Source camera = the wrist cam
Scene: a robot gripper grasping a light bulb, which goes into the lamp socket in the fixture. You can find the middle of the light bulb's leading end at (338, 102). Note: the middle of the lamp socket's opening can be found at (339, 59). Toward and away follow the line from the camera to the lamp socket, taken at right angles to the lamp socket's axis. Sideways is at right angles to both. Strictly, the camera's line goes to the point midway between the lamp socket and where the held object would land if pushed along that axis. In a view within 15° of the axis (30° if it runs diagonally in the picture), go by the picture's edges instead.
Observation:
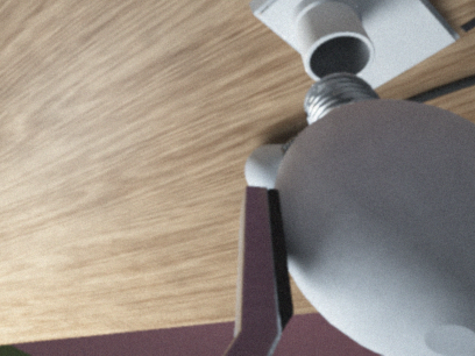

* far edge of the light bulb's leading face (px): (348, 126)
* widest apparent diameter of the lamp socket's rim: 63 px
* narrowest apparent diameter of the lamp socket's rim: 44 px
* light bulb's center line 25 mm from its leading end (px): (355, 137)
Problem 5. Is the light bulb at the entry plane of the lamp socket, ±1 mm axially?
no
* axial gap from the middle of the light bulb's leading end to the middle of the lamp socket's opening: 32.1 mm
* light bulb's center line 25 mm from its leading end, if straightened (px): (357, 155)
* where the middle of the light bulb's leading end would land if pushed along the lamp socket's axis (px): (321, 53)
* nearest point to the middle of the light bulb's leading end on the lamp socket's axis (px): (359, 109)
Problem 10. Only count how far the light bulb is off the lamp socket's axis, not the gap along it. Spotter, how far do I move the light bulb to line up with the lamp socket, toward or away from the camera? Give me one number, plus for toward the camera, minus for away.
-7.1 mm
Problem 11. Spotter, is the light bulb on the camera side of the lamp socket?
Yes
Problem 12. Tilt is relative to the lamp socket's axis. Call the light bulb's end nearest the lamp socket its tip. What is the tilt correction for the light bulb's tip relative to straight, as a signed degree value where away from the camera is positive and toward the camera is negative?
-17°
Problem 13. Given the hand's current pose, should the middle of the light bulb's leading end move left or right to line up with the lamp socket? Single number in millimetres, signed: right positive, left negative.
+6.0
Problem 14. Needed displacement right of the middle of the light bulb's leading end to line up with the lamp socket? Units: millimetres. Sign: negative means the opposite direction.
+6.0
